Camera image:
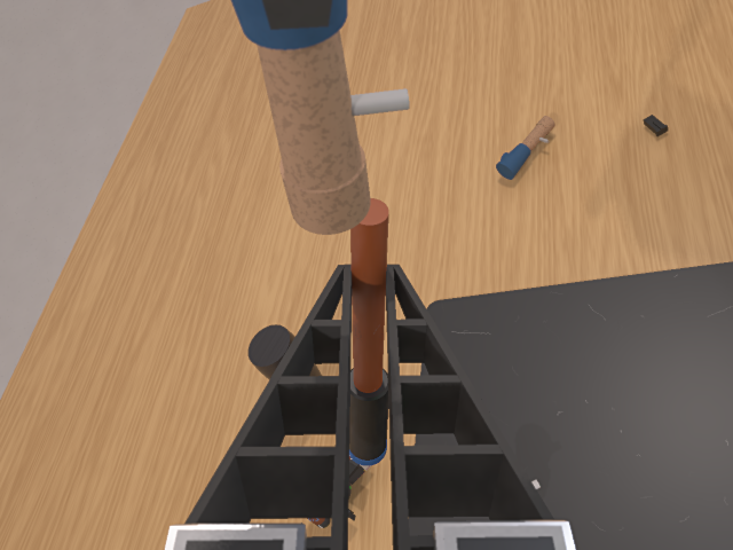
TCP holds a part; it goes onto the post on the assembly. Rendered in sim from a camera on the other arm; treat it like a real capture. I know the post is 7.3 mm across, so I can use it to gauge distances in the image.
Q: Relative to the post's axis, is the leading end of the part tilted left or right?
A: Right

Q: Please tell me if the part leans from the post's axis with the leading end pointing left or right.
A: Right

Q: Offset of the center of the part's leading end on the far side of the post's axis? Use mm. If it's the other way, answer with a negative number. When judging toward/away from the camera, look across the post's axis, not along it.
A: -11.5

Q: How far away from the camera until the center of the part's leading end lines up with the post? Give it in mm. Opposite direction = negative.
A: 11.5

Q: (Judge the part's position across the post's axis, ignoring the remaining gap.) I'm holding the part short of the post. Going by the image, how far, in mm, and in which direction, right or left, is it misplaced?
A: 6.6 mm, left

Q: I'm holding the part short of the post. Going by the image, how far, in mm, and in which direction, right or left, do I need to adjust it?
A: 6.6 mm, right

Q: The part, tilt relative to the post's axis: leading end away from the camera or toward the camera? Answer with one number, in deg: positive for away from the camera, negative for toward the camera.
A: 4.3
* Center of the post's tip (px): (369, 211)
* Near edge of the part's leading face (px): (331, 235)
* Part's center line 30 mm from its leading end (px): (299, 43)
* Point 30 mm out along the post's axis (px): (370, 69)
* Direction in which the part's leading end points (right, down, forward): [0.08, 0.59, 0.80]
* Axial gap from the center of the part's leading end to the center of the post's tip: 12.6 mm
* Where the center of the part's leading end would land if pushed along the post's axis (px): (333, 257)
